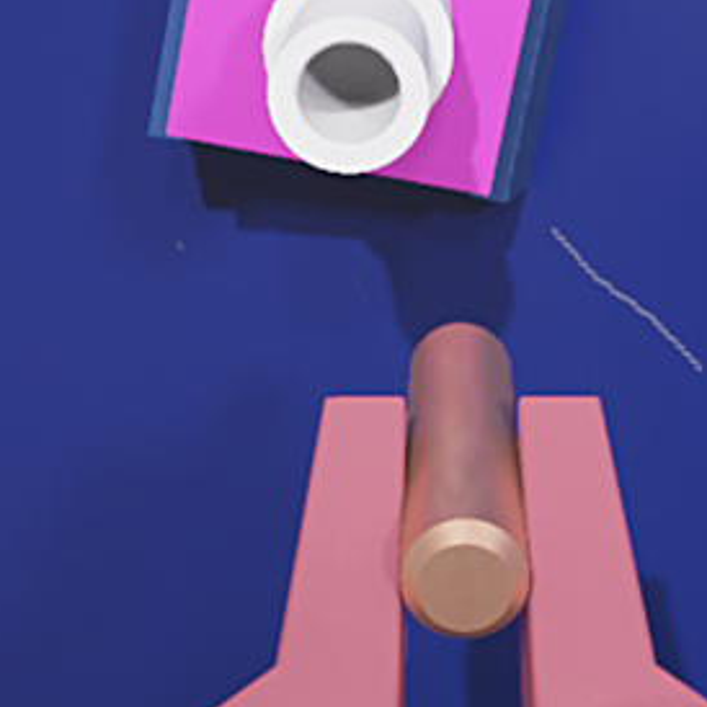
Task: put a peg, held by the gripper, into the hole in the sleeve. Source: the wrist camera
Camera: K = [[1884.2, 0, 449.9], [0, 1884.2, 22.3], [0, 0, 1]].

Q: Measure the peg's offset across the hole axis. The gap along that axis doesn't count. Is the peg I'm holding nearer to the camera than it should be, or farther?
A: It's farther than it should be.

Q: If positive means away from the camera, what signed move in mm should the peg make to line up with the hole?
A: -23 mm

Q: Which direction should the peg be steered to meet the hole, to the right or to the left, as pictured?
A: It should be steered to the left.

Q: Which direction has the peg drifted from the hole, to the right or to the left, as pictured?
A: It has drifted to the right.

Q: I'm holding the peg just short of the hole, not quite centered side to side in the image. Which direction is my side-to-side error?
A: Rightward.
